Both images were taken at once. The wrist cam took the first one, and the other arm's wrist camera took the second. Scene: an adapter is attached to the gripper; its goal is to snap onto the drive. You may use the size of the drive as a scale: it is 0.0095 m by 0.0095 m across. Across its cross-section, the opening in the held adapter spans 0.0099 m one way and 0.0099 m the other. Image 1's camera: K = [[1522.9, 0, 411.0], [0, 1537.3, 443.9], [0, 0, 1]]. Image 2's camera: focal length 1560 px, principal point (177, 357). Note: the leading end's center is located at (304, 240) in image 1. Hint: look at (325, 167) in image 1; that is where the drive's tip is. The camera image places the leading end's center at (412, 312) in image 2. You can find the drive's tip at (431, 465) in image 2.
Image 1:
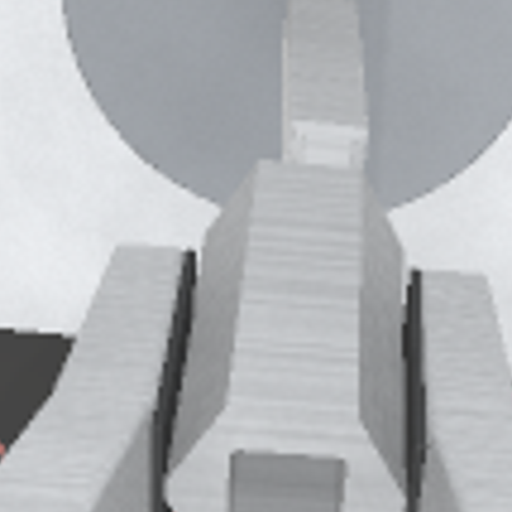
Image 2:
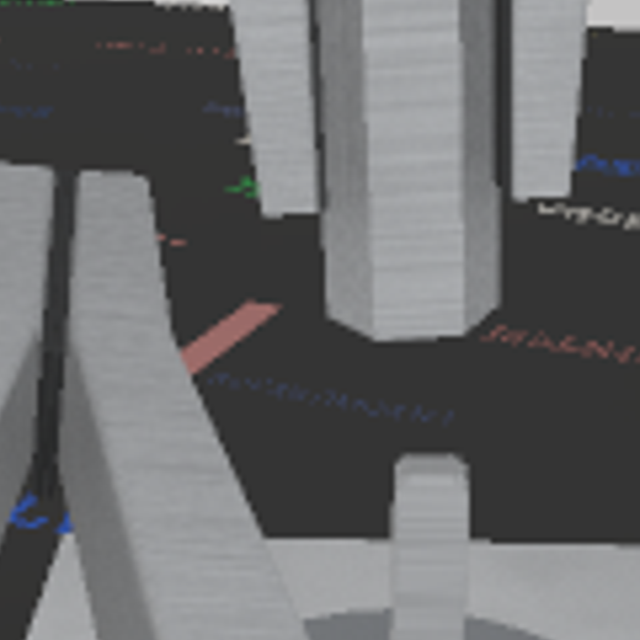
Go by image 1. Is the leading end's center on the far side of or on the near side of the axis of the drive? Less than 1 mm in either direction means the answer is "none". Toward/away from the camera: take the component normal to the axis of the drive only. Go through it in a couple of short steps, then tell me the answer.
Image 1: leading end at (304, 240), drive at (325, 167)
Image 2: leading end at (412, 312), drive at (431, 465)
Let g be the gap along the axis, d the offset away from image 1's camera, and s the offset to the right in image 1
s ≈ -2.6 mm
In image 1 it looks 7.6 mm out along the axis: 0.47 g + 0.88 d + 0.01 s = 7.6
In image 2 it looks 19.3 mm out along the axis: 0.9 g - 0.43 d + 0.09 s = 19.3
Solving: g = 20.6 mm, d = -2.3 mm
Answer: Near side

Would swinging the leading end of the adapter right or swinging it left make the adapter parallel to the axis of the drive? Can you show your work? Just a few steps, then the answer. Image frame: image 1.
Leading end at (304, 240)
30 mm back along its center line: (292, 406)
If it were straight, that would be at (308, 408)
The difference has a component of 15.9 px left
At about 10.81 px/mm, that's 15.9 / 10.81 = 1.5 mm
Its tail end leans asin(1.5 / 30) = 3° that way, so its leading end points right
Answer: Left

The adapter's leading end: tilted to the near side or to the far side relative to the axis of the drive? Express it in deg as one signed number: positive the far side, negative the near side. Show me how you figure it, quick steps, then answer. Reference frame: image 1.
If it were straight, the adapter would be seen about 31° from end-on
It's seen about 30° from end-on
Its tail end leans 31 - 30 = 1° to the near side, so its leading end points to the far side
Answer: 1
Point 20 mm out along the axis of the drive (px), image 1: (329, 255)
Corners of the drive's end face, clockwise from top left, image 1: (297, 134), (362, 142), (352, 200), (289, 192)
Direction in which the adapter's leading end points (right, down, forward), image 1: [-0.02, -0.61, 0.79]
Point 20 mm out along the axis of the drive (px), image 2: (436, 322)
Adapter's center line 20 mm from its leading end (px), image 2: (408, 159)
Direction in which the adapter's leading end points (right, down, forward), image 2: [0.08, 0.92, 0.37]
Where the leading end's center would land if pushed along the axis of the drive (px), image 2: (408, 458)
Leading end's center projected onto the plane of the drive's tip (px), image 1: (303, 150)
